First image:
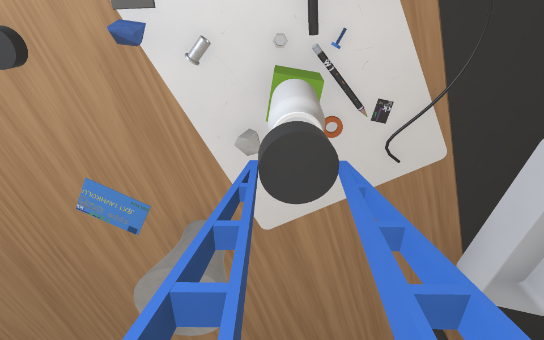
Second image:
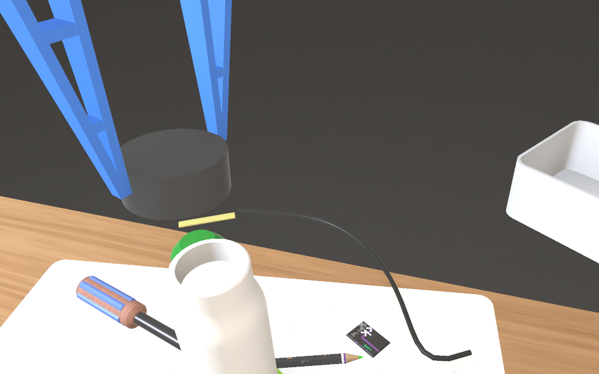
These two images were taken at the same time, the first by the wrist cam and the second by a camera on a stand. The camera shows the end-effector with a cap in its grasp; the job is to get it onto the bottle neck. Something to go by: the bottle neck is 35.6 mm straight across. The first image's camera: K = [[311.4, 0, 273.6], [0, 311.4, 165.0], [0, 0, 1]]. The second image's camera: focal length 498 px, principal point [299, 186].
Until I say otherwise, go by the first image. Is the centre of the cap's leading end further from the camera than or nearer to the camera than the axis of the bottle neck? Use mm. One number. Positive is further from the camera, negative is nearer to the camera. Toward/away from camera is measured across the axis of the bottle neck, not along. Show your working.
The first image: leading end at [294, 156], bottle neck at [297, 137]
The second image: leading end at [177, 190], bottle neck at [208, 265]
Let g be the gap along the axis, d the offset away from the first image's camera, and s the offset to the right in the first image
s ≈ -2.5 mm
In the first image it looks 10.1 mm out along the axis: 0.36 g + 0.93 d + 0.02 s = 10.1
In the second image it looks 30.6 mm out along the axis: 0.74 g - 0.51 d + 0.43 s = 30.6
Solving: g = 39.7 mm, d = -4.5 mm
So: -4.5

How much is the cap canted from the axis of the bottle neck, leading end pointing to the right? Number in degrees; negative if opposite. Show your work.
Leading end at [294, 156]
10 mm back along its center line: [297, 164]
If it were straight, that would be at [295, 164]
The difference has a component of 2.0 px to the right
At about 1.91 px/mm, that's 2.0 / 1.91 = 1.0 mm
Its back end leans asin(1.0 / 10) = 6° that way, so its leading end points to the left
So: -6

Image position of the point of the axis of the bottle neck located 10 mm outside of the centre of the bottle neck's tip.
[298, 143]

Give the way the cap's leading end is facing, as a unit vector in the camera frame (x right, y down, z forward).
[-0.07, -0.43, 0.90]

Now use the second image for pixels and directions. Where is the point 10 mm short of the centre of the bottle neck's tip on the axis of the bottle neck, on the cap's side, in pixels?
[204, 247]

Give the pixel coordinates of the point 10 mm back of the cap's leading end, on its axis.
[174, 167]

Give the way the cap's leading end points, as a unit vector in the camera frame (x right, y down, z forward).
[0.01, 0.86, 0.50]

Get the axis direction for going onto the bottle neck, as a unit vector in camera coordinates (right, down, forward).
[0.07, 0.81, 0.58]

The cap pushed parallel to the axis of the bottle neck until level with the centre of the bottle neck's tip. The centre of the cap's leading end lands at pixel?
[197, 265]

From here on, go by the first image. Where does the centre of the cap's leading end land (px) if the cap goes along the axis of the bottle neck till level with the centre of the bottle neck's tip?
[293, 131]

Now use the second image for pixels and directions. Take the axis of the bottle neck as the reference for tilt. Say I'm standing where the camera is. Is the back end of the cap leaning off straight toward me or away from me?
Away
